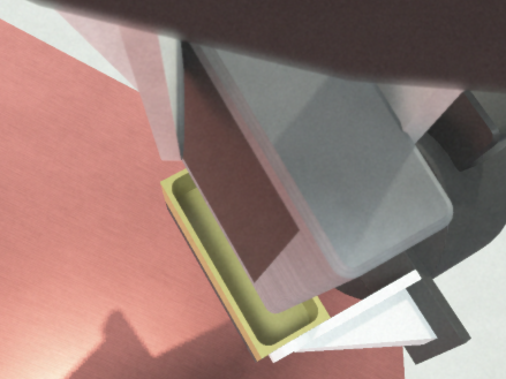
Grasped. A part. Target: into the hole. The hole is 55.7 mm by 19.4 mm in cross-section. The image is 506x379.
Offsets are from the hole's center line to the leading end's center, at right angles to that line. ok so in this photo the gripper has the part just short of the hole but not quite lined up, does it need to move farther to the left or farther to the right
farther to the right
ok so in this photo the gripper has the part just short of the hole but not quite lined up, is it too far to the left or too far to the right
too far to the left
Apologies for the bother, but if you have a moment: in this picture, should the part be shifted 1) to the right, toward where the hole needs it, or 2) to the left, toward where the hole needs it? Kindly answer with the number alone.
1
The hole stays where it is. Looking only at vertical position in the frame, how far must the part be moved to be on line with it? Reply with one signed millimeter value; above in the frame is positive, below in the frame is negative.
-4.1 mm
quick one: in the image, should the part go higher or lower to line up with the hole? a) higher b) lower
b
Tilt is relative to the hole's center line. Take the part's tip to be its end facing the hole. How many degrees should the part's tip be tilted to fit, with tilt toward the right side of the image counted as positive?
2°
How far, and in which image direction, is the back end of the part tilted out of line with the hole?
2° to the right
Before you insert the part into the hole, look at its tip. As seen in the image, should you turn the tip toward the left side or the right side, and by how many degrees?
The right side, 2 degrees
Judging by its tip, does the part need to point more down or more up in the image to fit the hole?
down
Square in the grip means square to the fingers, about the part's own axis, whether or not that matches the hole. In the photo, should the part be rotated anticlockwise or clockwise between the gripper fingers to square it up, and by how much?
It should be rotated 29° clockwise between the fingers.
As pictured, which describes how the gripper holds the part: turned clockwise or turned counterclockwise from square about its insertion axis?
It's held turned counterclockwise from square.
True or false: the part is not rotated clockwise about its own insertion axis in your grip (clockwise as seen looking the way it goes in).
True
